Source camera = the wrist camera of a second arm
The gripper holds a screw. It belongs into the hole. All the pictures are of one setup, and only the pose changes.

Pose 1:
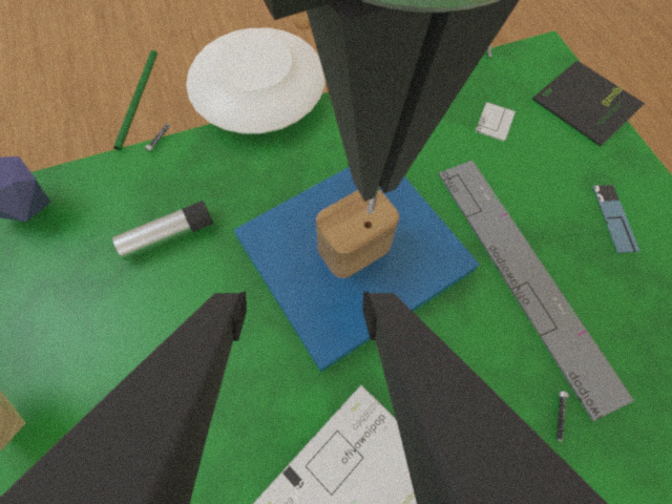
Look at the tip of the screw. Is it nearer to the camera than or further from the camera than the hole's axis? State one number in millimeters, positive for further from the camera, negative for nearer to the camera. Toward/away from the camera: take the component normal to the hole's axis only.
0
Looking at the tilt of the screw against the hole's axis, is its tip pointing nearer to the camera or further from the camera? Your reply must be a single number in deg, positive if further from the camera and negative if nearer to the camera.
0
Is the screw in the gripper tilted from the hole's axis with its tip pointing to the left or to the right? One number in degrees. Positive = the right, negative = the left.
0
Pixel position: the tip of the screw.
(370, 211)
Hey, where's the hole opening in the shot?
(368, 224)
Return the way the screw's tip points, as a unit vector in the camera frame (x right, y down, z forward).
[0.00, 0.41, 0.91]

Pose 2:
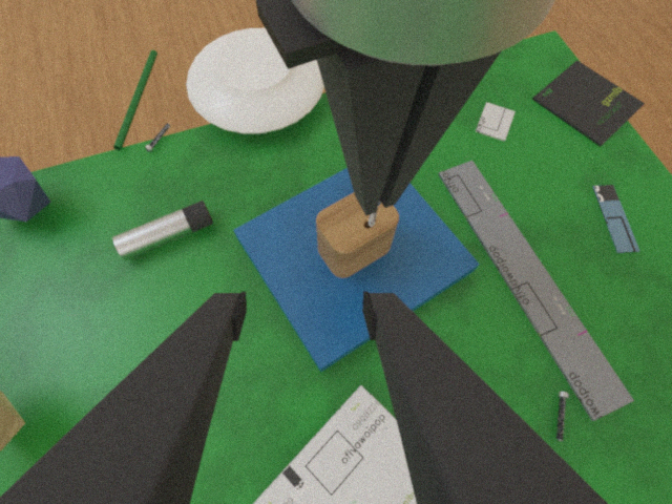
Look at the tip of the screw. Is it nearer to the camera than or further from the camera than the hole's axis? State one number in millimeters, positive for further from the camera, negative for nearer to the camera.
0
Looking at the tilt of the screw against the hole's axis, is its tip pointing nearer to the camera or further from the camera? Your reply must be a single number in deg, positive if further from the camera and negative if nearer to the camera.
0
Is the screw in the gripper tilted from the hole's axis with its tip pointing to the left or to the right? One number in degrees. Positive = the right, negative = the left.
0
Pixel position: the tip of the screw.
(371, 223)
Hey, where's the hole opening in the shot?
(368, 224)
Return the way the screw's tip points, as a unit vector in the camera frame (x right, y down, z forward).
[0.00, 0.41, 0.91]

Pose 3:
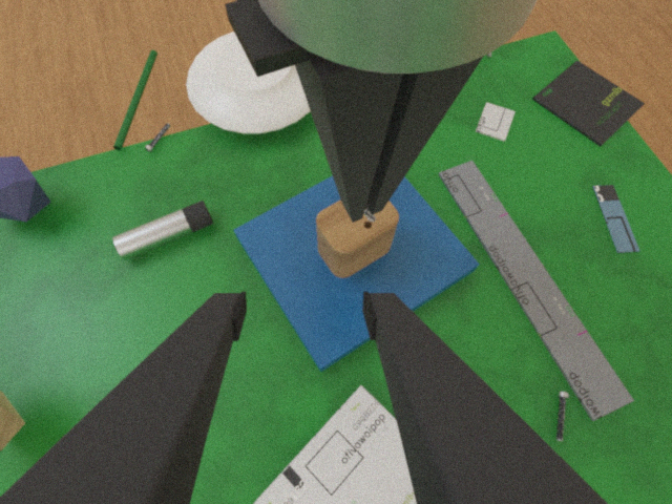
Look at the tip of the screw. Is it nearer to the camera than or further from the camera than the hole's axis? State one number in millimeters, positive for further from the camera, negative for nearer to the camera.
1
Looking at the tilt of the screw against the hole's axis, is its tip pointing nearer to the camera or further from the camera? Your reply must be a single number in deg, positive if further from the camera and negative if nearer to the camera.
17
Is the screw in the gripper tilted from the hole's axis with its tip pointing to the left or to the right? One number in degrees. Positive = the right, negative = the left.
13
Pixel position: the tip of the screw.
(372, 219)
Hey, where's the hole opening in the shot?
(368, 224)
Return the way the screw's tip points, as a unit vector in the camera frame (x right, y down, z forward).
[0.28, 0.16, 0.95]

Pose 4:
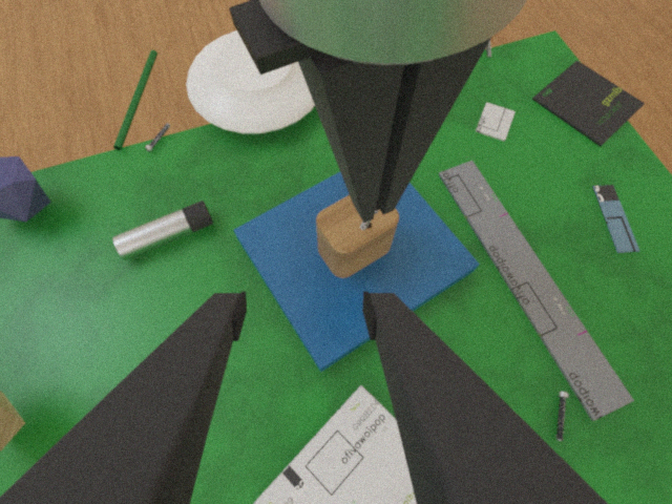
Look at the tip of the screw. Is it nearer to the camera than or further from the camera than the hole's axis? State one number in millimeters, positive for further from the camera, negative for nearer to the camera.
-4
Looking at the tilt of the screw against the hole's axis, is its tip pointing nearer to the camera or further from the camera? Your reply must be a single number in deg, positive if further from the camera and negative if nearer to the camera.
3
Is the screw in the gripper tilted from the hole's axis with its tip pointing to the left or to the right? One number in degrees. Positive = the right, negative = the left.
-9
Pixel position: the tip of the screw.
(363, 227)
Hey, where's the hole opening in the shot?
(368, 224)
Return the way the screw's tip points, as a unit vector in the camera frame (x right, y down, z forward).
[-0.14, 0.33, 0.93]
